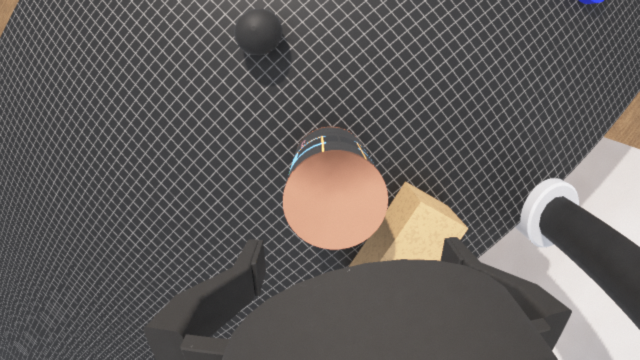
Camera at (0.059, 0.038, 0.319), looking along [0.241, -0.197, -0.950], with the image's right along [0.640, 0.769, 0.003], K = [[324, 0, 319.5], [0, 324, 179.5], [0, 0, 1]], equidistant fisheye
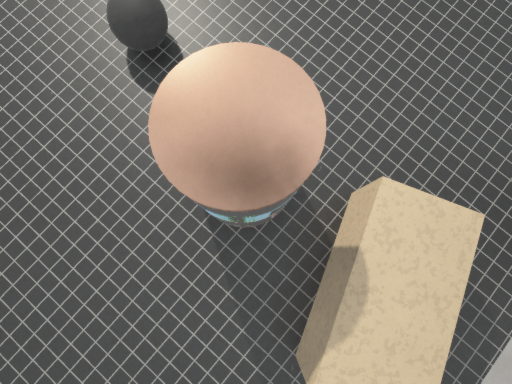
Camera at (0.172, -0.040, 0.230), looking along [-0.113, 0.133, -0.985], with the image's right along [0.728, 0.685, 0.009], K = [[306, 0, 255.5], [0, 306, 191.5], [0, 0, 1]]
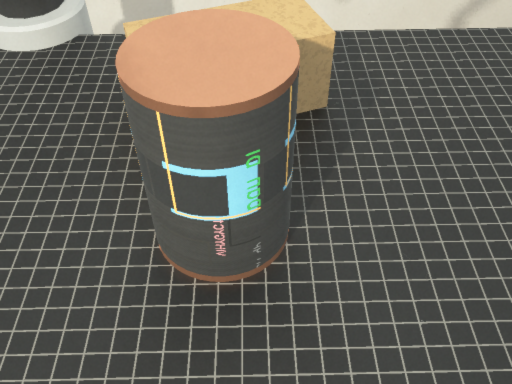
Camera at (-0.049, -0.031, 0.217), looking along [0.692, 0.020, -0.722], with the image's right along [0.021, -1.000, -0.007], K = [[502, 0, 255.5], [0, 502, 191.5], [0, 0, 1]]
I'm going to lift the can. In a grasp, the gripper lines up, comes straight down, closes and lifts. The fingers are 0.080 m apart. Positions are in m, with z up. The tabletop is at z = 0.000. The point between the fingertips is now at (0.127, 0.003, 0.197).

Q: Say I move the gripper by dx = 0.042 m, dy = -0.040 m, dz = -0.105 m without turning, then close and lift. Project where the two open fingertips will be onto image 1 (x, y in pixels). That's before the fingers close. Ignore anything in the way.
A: (284, 249) and (382, 248)

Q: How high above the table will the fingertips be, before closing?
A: 0.092 m

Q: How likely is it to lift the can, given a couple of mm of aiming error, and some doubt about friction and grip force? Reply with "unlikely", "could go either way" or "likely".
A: unlikely

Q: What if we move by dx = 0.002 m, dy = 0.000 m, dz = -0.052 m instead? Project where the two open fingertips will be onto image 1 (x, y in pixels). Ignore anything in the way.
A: (280, 212) and (414, 211)

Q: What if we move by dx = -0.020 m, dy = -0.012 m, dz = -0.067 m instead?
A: (246, 188) and (374, 188)
